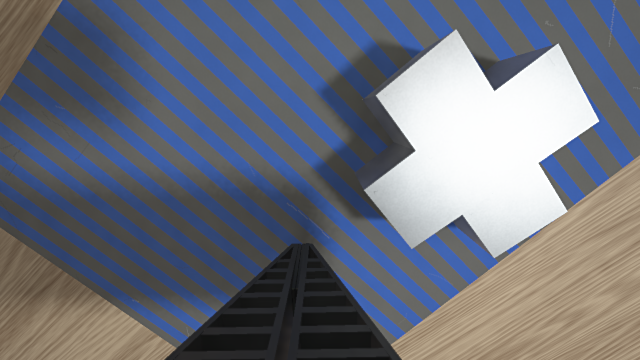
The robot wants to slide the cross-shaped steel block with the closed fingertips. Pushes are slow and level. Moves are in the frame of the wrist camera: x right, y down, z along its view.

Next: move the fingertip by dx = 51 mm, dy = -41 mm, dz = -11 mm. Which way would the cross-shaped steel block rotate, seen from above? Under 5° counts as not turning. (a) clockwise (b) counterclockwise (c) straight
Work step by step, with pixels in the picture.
The push goes from [302, 255] to [421, 166].
In the picture, it goes mostly right.
The center of mass is at [456, 151]. Projected to the push's height, it's at [447, 148].
The push's line passes through the center of mass.
Pushing right, through the center of mass, slides it with almost no turn.
Answer: c
